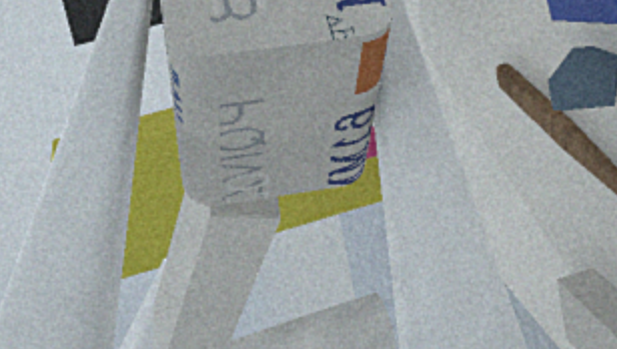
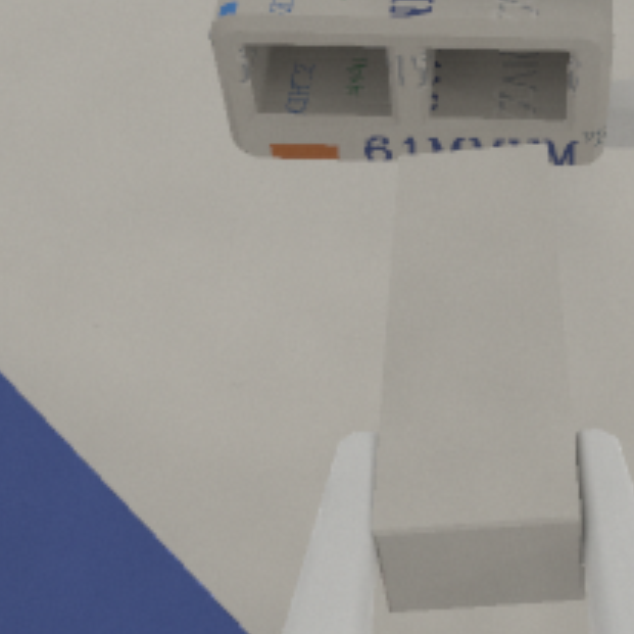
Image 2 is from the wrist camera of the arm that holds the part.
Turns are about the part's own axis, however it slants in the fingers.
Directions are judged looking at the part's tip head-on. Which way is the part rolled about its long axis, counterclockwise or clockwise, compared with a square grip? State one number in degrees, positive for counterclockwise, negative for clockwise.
-5

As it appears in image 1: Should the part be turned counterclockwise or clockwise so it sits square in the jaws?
Counterclockwise

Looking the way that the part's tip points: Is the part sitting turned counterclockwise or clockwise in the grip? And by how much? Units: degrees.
Counterclockwise, 5°
